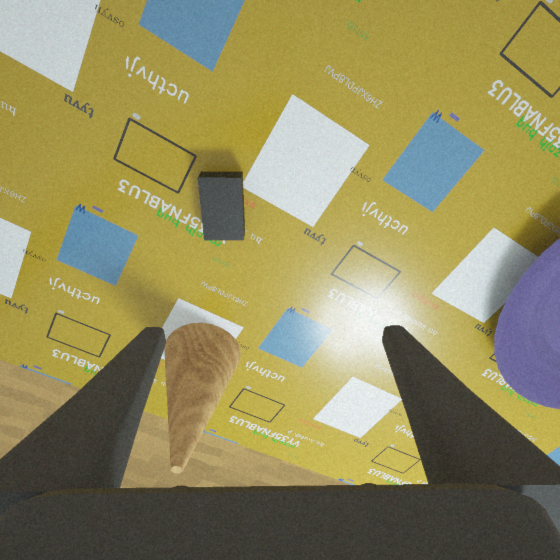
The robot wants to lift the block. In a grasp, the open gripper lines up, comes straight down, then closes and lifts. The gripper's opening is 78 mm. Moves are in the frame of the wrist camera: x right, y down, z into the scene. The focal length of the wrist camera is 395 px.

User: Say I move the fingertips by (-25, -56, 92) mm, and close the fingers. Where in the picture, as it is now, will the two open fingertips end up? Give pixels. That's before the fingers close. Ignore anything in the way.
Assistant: (168, 218) and (300, 218)

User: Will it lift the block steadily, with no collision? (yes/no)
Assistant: no

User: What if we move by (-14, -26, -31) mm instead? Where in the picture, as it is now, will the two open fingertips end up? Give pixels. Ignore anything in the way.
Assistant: (83, 257) and (362, 256)

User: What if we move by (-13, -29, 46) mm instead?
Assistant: (164, 260) and (329, 259)

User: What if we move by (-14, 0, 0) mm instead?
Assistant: (126, 335) and (344, 334)

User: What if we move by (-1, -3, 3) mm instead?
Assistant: (164, 325) and (378, 323)

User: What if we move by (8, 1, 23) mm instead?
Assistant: (200, 329) and (387, 328)

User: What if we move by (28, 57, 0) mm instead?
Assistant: (242, 494) and (459, 491)

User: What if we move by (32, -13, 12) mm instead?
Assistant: (256, 298) and (455, 296)
